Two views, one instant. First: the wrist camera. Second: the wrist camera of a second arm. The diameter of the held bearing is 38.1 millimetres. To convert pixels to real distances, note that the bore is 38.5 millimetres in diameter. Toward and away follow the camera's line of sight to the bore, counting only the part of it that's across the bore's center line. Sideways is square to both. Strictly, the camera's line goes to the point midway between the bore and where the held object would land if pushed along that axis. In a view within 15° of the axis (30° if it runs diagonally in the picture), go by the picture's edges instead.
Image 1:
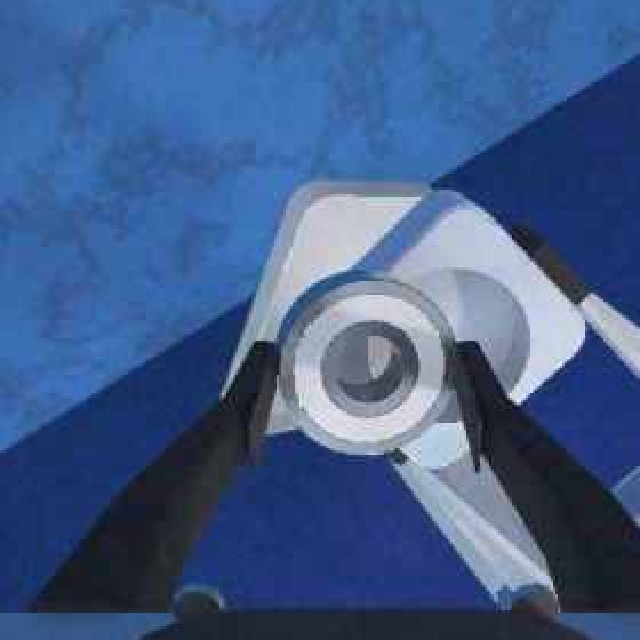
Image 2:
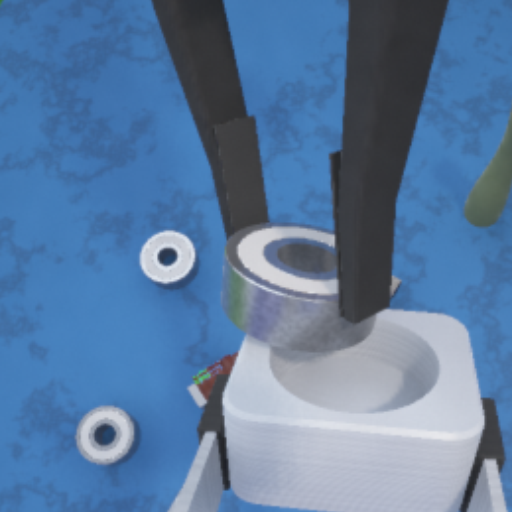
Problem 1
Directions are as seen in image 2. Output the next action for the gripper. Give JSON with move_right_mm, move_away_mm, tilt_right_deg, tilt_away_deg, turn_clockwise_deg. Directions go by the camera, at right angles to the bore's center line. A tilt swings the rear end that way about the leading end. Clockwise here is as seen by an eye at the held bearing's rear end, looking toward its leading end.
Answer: {"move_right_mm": 13.5, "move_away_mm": -16.4, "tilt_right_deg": -8, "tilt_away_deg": 1, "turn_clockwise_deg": 0}
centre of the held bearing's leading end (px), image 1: (359, 353)
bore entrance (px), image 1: (449, 348)
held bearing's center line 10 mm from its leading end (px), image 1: (367, 365)
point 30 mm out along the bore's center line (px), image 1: (480, 402)
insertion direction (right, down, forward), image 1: [-0.08, -0.31, 0.95]
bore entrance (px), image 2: (354, 358)
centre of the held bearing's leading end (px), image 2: (299, 305)
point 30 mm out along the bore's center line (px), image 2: (365, 230)
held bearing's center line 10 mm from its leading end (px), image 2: (305, 269)
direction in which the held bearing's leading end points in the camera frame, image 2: [-0.17, 0.76, 0.63]
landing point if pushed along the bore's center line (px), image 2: (298, 317)
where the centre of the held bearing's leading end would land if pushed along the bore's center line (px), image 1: (358, 348)
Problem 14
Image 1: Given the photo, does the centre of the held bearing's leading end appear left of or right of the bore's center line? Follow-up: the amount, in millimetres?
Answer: 19.6 mm left
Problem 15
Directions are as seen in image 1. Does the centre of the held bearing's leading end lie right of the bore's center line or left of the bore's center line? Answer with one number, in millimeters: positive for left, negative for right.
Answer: 19.6
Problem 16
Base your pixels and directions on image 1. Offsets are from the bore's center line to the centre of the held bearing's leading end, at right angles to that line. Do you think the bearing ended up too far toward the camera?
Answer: Yes
